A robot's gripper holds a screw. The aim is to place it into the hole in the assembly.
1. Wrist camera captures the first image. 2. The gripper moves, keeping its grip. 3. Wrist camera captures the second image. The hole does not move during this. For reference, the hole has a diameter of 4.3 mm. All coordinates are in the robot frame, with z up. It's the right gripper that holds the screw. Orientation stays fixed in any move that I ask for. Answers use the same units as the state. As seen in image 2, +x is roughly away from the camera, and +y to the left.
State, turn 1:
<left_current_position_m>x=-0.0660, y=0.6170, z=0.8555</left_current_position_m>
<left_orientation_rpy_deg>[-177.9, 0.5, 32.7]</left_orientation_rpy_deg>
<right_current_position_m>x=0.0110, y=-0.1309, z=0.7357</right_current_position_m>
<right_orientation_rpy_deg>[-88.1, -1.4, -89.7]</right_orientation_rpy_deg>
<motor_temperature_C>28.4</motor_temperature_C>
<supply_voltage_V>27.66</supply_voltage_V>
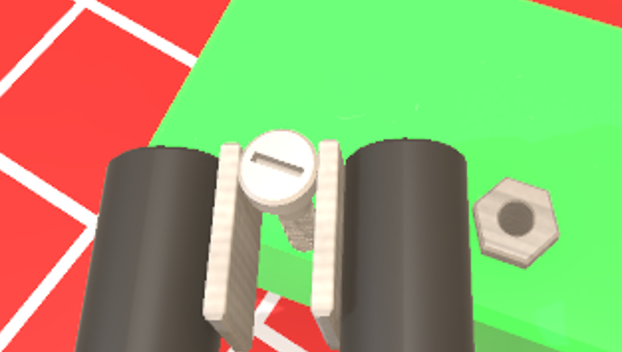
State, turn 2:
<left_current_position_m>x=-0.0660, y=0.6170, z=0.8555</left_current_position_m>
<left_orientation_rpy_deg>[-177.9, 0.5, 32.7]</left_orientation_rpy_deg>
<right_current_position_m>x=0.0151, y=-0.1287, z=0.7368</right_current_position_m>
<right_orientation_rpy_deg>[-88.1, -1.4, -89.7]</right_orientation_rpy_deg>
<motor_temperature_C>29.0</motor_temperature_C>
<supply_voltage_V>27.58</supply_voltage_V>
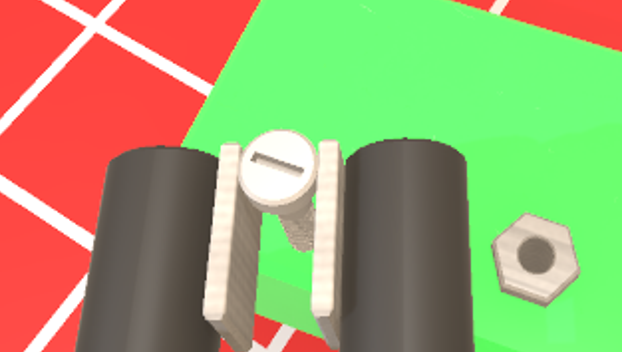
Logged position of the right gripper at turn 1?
x=0.0110, y=-0.1309, z=0.7357
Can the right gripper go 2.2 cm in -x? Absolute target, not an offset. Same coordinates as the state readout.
x=-0.0069, y=-0.1287, z=0.7368
